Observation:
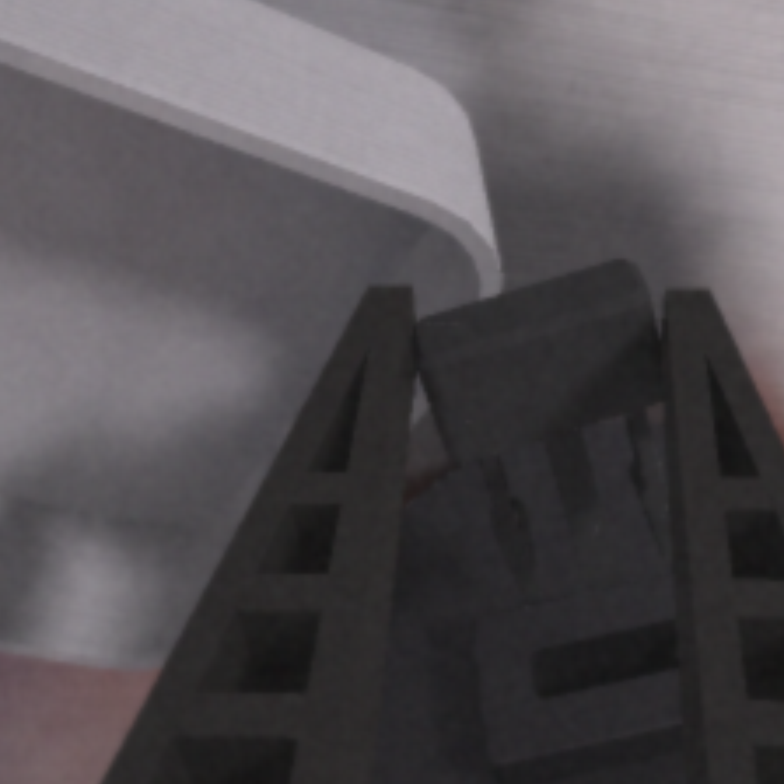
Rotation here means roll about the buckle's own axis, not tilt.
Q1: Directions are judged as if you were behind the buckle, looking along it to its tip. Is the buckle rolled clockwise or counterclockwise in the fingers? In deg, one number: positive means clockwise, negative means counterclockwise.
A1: -13
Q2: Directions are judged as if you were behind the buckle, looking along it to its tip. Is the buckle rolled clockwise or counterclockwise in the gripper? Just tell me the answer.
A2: counterclockwise
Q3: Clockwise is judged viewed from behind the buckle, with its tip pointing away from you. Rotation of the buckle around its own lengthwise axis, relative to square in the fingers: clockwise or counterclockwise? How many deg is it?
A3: 13° counterclockwise
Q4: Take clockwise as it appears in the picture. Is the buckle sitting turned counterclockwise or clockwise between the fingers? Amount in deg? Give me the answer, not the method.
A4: 13° counterclockwise
